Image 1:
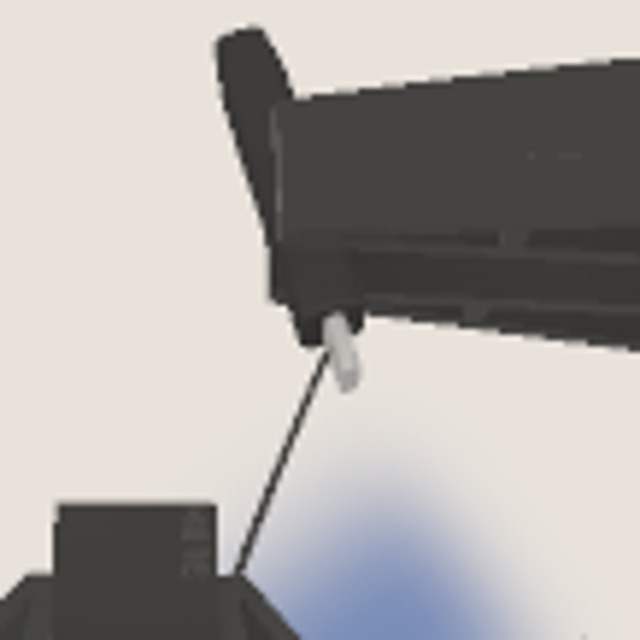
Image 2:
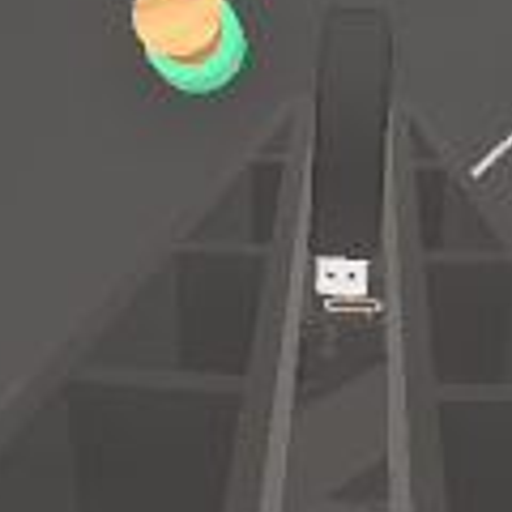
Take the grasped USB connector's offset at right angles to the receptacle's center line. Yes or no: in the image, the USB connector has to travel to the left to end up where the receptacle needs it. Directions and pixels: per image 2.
No
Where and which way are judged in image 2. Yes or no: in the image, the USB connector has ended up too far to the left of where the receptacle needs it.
Yes
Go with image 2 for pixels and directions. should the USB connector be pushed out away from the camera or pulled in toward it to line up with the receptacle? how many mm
pushed out away from the camera, 22.5 mm
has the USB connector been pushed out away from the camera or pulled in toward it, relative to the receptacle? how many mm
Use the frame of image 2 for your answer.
pulled in toward the camera, 22.5 mm
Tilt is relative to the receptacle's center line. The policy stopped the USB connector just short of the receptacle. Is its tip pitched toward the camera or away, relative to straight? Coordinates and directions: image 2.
Its tip is pitched toward the camera.
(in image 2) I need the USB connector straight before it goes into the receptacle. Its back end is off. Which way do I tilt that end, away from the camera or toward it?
Toward the camera.
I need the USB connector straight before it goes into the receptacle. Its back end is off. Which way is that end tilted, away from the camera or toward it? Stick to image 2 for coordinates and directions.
Away from the camera.
